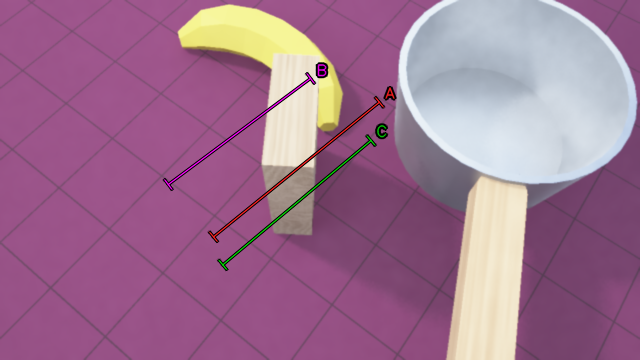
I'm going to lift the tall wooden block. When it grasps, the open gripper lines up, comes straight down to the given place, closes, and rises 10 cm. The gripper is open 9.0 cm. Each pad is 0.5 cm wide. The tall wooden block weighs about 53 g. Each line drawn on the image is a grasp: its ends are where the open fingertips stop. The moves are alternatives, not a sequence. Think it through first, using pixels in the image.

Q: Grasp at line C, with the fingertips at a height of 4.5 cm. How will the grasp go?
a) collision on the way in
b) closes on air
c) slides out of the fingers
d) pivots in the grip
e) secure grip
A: Open fingertips: (222, 264) and (371, 140)
Way in: clear.
The fingers overlap it by 3.5 cm from their tips.
They meet a corner or a slope.
That's too steep for friction to hold.
Answer: c

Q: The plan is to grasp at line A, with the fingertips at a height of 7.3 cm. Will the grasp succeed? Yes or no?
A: Open fingertips: (213, 236) and (379, 102)
Way in: clear.
The fingers overlap it by 0.7 cm from their tips.
They meet a corner or a slope.
That's too steep for friction to hold.
Answer: No
